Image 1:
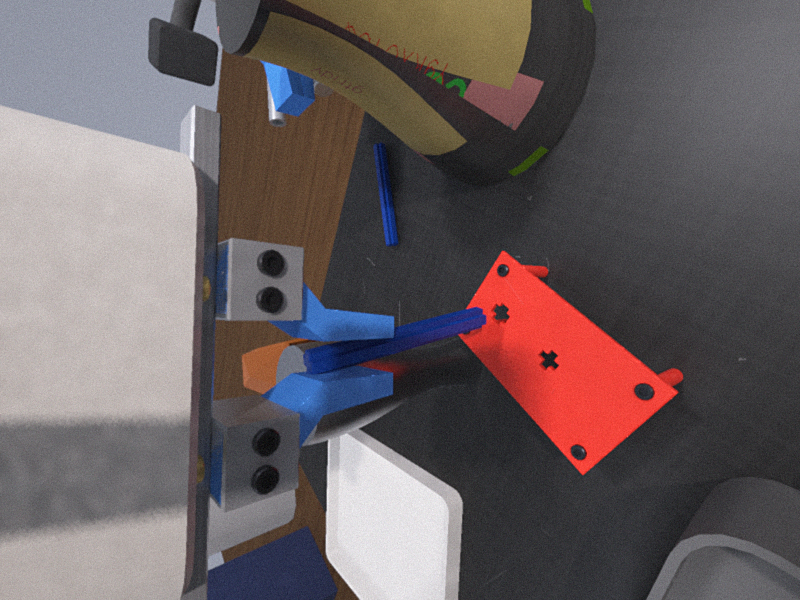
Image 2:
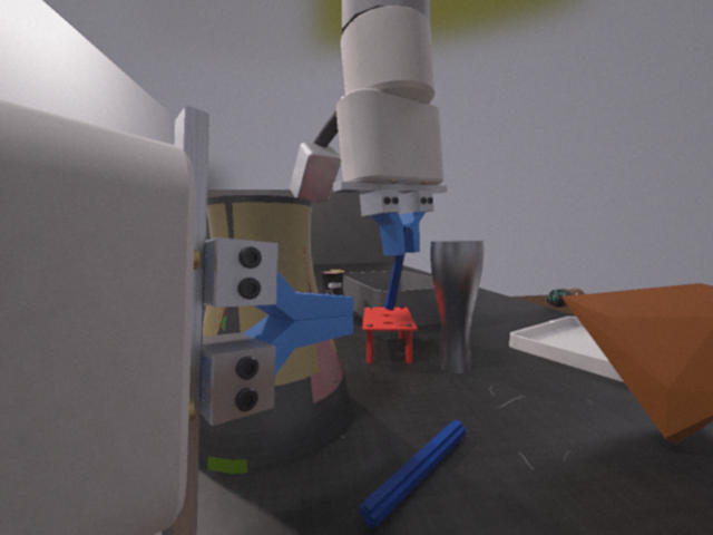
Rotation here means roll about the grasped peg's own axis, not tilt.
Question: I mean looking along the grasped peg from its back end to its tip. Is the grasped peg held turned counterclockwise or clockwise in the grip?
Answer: Clockwise
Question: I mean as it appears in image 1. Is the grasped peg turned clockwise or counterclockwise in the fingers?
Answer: Clockwise
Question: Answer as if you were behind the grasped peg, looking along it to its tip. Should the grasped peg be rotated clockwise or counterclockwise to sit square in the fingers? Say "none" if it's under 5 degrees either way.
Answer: Counterclockwise
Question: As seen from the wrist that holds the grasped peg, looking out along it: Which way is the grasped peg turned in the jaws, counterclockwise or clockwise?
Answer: Clockwise
